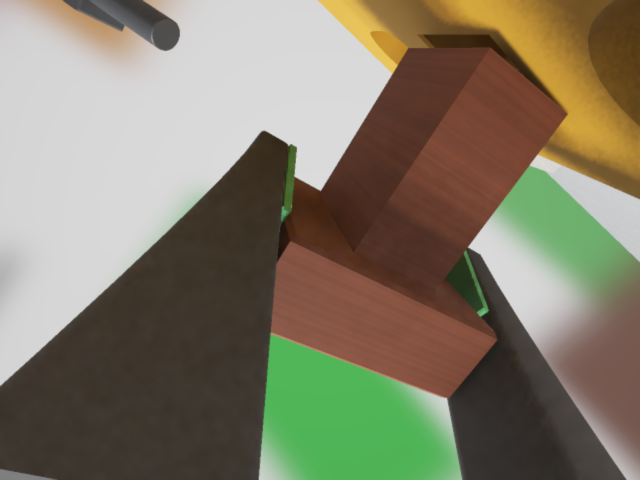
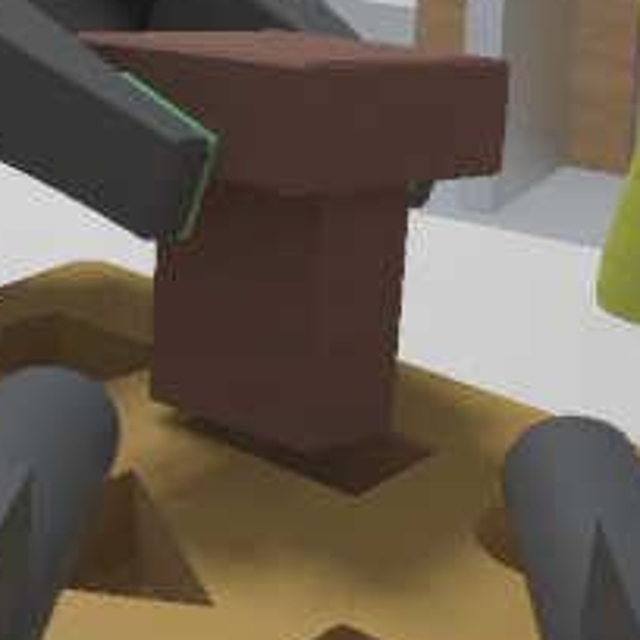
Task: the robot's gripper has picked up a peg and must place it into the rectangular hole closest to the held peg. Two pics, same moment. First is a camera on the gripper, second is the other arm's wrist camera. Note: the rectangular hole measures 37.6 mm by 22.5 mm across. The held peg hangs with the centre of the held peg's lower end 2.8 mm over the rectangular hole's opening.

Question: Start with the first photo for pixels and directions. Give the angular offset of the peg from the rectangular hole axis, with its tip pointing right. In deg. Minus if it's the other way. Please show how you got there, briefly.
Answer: Tip at x=477, y=76
50 mm back along its center line: x=354, y=259
If it were straight, that would be at x=329, y=241
The difference has a component of 30.7 px right
At about 4.01 px/mm, that's 30.7 / 4.01 = 7.7 mm
Its rear end leans asin(7.7 / 50) = 9° that way, so its tip points left
Answer: -9

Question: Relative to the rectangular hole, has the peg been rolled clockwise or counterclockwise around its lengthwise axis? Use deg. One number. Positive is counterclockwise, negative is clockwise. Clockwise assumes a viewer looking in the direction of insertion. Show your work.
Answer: Across its tip, its midline runs from x=441, y=47 to x=509, y=102
Matched to the rectangular hole, that would run from x=440, y=48 to x=511, y=103
So it's rolled about 2° clockwise
Answer: -2

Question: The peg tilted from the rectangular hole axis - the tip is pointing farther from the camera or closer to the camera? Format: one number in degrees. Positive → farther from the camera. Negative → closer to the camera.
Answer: 0

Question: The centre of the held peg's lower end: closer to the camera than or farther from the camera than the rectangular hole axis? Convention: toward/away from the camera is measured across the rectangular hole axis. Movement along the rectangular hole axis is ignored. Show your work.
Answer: The first photo: tip at x=477, y=76, rectangular hole at x=479, y=71
The second photo: tip at x=268, y=414, rectangular hole at x=309, y=436
Let g be the gap along the axis, d the offset away from the first photo's camera, and s the offset to the right in the first photo
s ≈ 0.3 mm
In the first photo it looks 1.0 mm out along the axis: 0.97 g + 0.24 d = 1.0
In the second photo it looks -7.1 mm across the axis (right is positive): 0.96 d + 0.27 s = -7.1
Solving: g = 2.9 mm, d = -7.5 mm
Answer: Closer
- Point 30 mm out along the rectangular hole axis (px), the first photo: x=391, y=169
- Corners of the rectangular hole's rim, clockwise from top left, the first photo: x=420, y=36, x=489, y=37, x=556, y=116, x=473, y=93
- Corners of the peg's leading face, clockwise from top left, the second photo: x=149, y=399, x=235, y=380, x=391, y=429, x=306, y=452
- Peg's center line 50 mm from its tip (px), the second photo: x=286, y=120
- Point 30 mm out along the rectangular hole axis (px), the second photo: x=313, y=269
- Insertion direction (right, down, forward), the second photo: [0.02, 0.88, 0.48]
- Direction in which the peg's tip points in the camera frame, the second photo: [-0.04, 0.94, 0.35]
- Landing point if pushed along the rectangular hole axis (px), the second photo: x=268, y=429
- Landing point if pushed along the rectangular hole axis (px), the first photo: x=486, y=65
